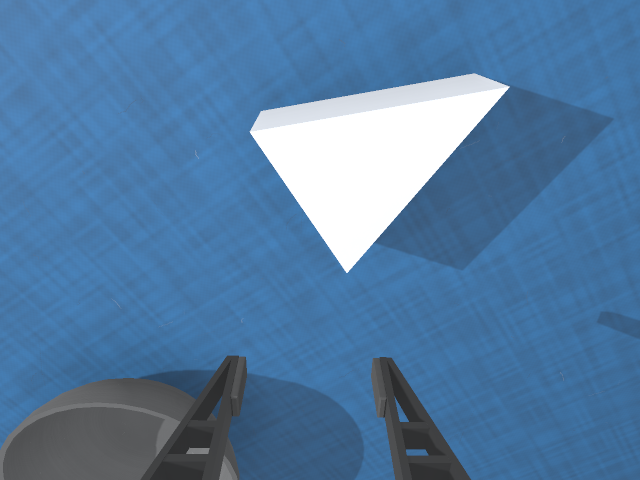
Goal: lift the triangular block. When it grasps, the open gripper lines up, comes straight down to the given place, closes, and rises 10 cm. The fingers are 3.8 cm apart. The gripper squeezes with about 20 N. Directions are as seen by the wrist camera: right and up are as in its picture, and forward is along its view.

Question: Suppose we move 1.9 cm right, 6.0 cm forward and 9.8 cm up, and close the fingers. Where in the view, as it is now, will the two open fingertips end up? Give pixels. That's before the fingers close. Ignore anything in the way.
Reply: [312, 103] and [399, 105]

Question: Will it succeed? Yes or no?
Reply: No
